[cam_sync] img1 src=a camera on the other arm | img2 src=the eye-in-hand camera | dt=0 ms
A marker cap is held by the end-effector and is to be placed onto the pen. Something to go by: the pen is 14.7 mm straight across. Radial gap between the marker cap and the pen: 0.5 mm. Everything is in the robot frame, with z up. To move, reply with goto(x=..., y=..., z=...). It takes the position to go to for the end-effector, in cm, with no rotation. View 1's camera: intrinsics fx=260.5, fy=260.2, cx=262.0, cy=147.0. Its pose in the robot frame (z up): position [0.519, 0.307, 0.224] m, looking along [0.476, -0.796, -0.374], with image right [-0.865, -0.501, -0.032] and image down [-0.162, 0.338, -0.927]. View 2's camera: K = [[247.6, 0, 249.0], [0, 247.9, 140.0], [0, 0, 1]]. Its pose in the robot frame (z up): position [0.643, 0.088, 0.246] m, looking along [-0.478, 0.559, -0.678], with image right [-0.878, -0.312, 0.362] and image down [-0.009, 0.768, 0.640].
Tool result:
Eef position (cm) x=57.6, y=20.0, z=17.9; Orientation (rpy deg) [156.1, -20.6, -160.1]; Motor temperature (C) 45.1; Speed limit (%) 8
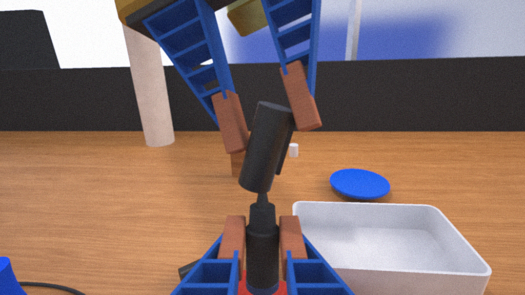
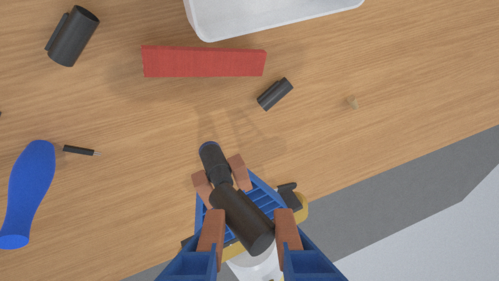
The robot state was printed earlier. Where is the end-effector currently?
x=57.6, y=20.0, z=17.9
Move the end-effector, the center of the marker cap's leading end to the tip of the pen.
goto(x=57.0, y=20.1, z=17.7)
